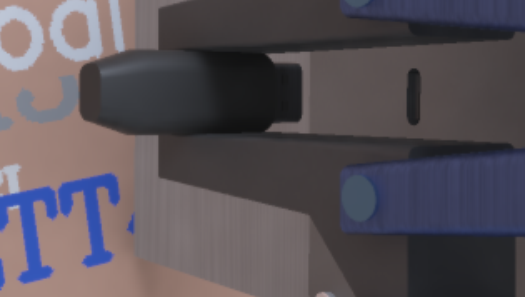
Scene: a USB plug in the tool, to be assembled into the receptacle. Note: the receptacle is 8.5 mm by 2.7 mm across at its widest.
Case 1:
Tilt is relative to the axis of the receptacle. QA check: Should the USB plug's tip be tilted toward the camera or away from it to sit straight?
The tip should be tilted 5° toward the camera.

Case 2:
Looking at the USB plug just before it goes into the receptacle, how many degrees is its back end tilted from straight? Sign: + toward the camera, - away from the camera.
+5°

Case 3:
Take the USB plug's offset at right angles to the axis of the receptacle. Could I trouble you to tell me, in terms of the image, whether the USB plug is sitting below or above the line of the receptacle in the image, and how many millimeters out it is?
Above, 0.6 mm

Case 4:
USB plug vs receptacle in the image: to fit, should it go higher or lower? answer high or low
low

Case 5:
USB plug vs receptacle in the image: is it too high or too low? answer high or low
high
